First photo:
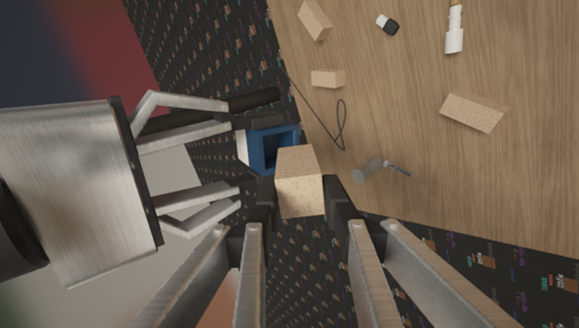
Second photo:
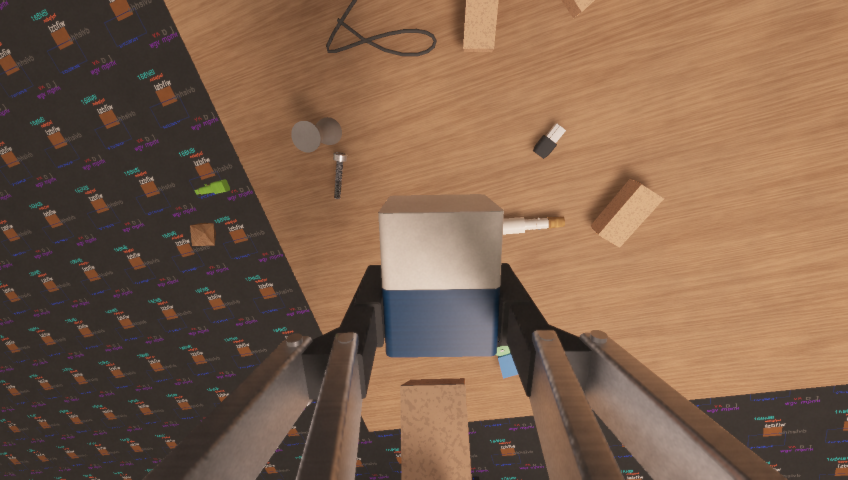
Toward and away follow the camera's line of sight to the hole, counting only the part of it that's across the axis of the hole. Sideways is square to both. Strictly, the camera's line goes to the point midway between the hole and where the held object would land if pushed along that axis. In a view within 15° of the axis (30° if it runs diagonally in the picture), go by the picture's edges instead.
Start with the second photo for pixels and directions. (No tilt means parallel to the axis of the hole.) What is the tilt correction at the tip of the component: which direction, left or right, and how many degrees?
Right, 2°

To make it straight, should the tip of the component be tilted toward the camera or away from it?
The tip should be tilted 32° toward the camera.

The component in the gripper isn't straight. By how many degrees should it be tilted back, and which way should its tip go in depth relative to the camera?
32°, tip toward the camera

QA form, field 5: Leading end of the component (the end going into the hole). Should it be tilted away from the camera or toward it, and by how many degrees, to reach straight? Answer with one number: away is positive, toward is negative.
-32°

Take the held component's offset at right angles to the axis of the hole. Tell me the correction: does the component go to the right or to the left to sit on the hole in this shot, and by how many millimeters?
To the right, 2.1 millimeters

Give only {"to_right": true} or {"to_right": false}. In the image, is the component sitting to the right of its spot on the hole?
{"to_right": false}
